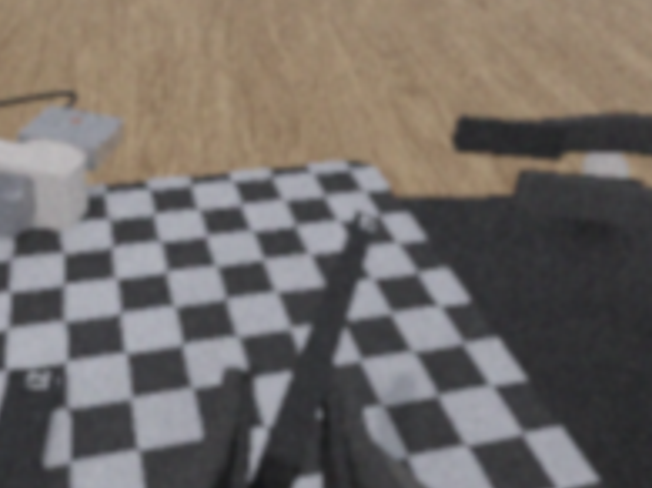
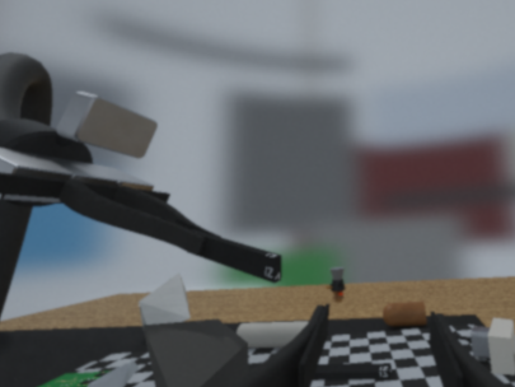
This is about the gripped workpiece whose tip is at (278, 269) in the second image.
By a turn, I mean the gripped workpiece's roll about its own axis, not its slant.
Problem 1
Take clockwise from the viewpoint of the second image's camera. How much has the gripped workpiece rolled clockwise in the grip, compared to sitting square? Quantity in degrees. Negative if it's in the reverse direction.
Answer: -15.5

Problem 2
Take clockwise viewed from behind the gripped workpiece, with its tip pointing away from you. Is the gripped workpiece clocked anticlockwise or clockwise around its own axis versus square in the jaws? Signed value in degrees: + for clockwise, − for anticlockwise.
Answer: 15.5

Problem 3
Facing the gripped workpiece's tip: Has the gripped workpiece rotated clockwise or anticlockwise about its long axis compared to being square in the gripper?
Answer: anticlockwise

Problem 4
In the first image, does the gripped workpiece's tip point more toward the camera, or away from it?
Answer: away
